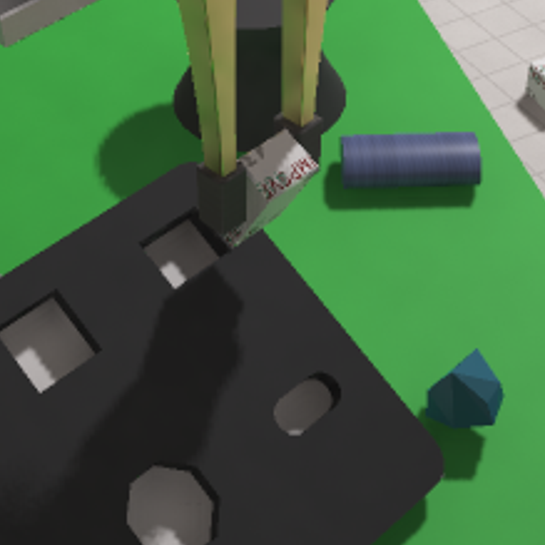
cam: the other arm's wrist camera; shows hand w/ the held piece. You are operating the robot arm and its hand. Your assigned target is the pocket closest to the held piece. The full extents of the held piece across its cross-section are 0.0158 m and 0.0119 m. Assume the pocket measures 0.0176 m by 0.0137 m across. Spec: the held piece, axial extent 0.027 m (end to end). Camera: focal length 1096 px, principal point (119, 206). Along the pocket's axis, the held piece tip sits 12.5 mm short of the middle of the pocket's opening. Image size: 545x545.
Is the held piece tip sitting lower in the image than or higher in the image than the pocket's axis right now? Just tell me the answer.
Higher

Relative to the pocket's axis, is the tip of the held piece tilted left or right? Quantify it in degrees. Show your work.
Tip at (240, 213)
20 mm back along its center line: (268, 177)
If it were straight, that would be at (266, 177)
The difference has a component of 1.5 px right
At about 4.24 px/mm, that's 1.5 / 4.24 = 0.4 mm
Its back end leans asin(0.4 / 20) = 1° that way, so its tip points left
Answer: Left, 1°

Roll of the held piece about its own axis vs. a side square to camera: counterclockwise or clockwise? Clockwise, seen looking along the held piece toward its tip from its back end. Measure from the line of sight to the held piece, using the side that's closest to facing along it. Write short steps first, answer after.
Across its tip, its midline runs from (226, 197) to (253, 230)
Square to the camera, that would run from (222, 200) to (257, 227)
So it's rolled about 16° clockwise
Answer: Clockwise

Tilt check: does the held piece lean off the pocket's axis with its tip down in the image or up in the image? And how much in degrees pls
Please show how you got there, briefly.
Tip at (240, 213)
20 mm back along its center line: (268, 177)
If it were straight, that would be at (266, 177)
The difference has a component of 0.3 px up in the image
At about 3.97 px/mm, that's 0.3 / 3.97 = 0.1 mm
Its back end leans asin(0.1 / 20) = 0° that way
Answer: 0°

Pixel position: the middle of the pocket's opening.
(185, 247)

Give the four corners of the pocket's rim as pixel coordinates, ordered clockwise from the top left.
(141, 244), (194, 209), (228, 251), (175, 287)

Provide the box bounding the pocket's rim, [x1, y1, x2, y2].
[141, 209, 228, 287]

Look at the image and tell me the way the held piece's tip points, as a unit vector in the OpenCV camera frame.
[-0.22, 0.42, 0.88]

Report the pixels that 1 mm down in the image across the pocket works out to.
3.7

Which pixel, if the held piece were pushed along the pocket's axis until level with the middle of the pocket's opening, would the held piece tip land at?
(225, 234)
